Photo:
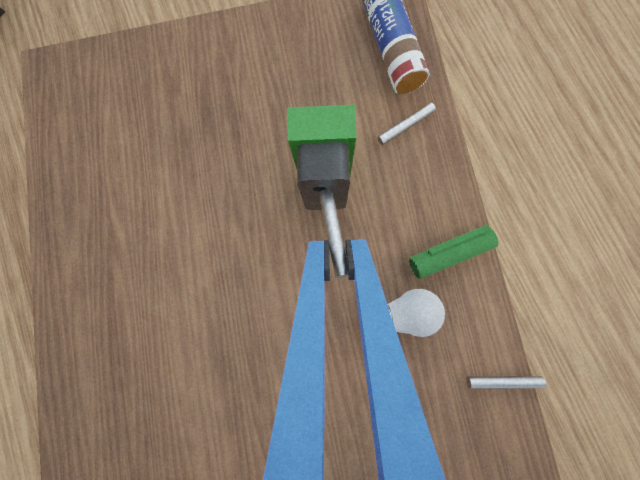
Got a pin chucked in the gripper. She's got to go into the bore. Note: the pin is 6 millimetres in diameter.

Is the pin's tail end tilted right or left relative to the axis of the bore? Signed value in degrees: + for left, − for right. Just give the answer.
-9

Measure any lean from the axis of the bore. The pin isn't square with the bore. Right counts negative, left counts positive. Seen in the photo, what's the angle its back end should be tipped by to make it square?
9°

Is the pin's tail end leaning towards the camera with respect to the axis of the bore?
Yes

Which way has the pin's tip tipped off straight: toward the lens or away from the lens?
Away from the lens, by 10°.

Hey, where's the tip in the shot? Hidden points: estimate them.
(325, 192)

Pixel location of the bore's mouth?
(319, 189)

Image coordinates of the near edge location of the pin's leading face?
(325, 189)

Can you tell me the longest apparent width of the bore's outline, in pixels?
14 px

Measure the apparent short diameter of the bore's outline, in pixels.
5 px

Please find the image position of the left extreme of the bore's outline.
(312, 189)

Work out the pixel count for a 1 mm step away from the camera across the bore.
0.7

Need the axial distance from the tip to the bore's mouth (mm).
1 mm

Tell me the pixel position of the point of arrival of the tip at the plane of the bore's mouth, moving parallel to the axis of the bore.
(325, 190)
